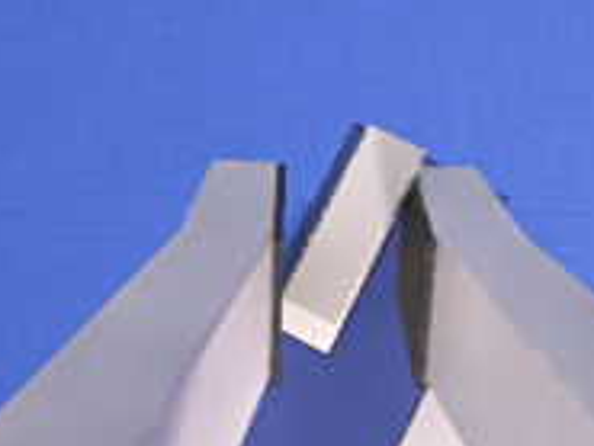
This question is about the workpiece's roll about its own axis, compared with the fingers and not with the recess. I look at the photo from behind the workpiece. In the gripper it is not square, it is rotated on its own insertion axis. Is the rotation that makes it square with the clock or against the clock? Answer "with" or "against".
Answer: against
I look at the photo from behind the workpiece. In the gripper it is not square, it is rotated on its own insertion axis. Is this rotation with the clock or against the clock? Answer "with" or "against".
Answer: with
